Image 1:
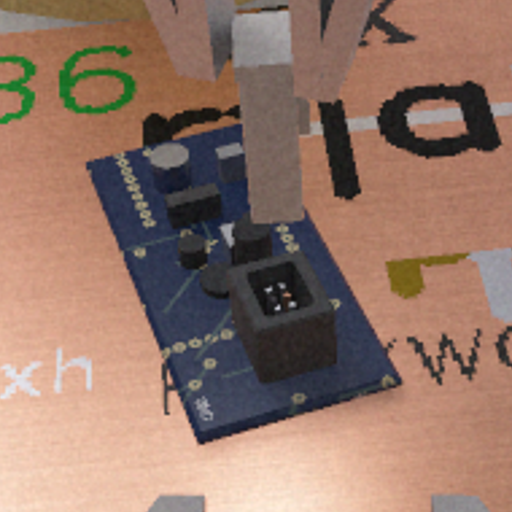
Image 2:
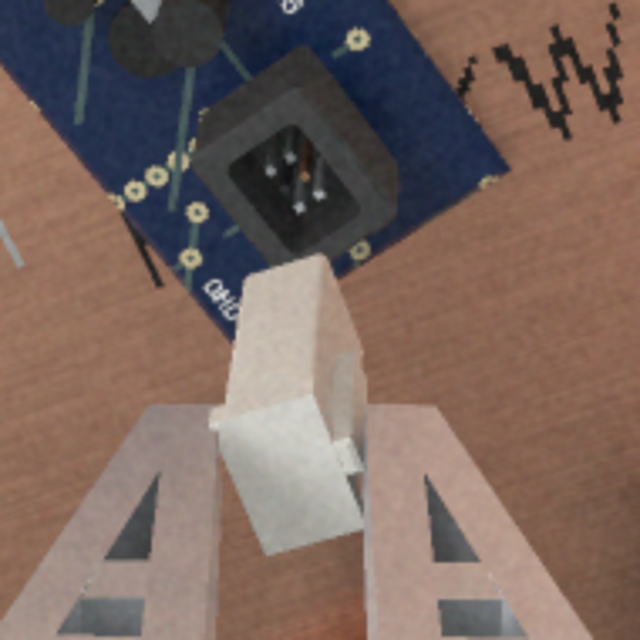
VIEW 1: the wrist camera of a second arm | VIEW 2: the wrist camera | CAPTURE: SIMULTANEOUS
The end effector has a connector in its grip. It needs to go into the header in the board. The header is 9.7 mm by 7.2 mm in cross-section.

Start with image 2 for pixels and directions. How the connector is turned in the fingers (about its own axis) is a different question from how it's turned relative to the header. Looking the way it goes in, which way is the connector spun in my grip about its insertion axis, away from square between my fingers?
Counterclockwise
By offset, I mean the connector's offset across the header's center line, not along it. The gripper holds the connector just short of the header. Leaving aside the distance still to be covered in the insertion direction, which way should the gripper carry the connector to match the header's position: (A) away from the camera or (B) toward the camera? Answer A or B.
B
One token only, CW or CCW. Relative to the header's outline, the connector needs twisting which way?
CCW
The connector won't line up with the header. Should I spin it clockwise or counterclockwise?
Spin it 16° counterclockwise.
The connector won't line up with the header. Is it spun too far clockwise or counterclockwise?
It's spun 16° too far clockwise.
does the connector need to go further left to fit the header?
yes
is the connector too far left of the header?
no
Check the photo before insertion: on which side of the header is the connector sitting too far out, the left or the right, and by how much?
The right, 2 mm
